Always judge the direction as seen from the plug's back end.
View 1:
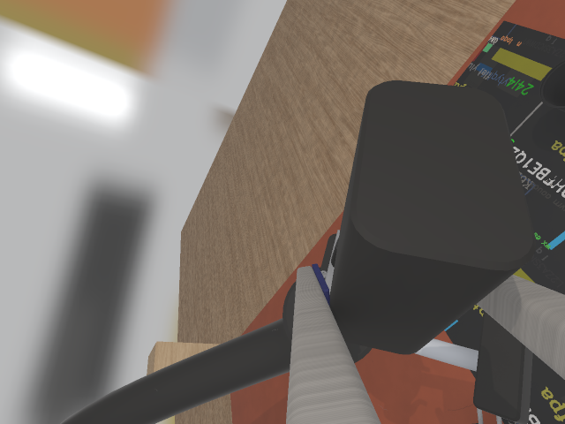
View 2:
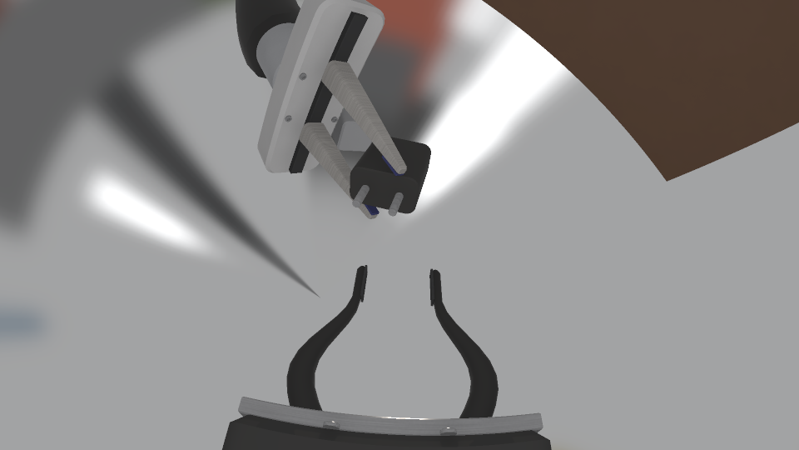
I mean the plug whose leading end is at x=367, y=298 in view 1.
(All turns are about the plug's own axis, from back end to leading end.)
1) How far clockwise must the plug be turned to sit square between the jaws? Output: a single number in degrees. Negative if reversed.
-21
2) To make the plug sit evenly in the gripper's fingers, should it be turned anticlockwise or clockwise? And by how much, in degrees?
anticlockwise, 21°
